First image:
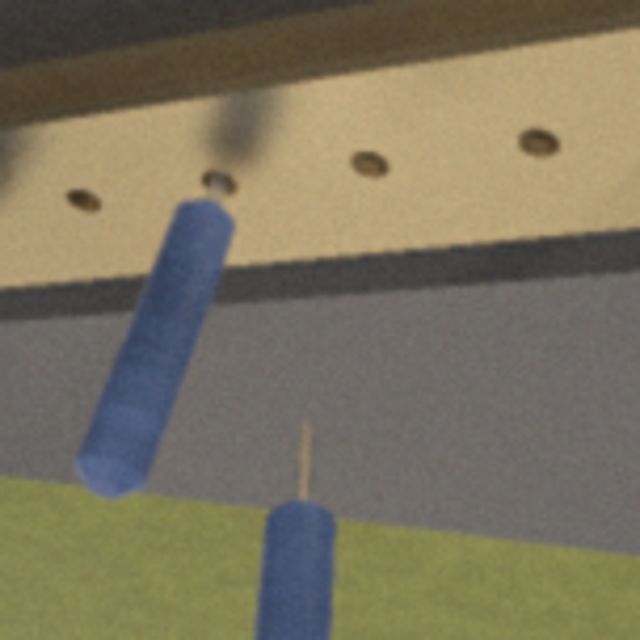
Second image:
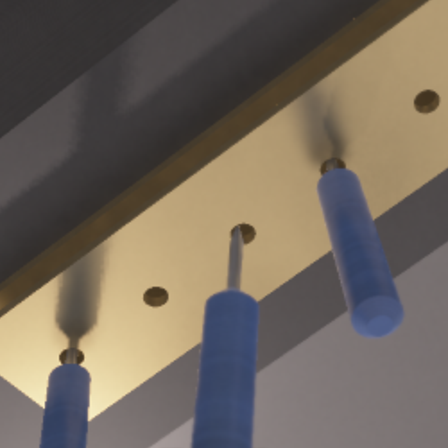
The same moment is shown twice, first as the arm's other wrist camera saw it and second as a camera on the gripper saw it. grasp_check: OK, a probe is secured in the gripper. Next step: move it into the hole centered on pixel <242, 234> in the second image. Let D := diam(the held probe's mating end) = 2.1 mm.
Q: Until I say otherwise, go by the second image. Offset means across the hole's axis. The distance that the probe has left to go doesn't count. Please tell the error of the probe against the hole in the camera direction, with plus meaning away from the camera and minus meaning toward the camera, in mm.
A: -19 mm
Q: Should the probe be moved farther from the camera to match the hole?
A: Yes
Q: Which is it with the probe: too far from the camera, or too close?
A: Too close to the camera, 19 mm.
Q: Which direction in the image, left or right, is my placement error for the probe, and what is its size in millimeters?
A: Left, 1 mm
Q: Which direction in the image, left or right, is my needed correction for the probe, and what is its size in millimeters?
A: Right, 1 mm
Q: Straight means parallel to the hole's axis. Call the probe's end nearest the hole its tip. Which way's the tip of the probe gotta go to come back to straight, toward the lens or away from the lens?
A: Away
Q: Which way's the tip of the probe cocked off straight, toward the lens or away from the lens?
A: Toward
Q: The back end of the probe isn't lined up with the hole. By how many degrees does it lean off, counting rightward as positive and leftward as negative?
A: -9°
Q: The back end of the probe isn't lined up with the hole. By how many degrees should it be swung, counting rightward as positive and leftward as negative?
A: +9°
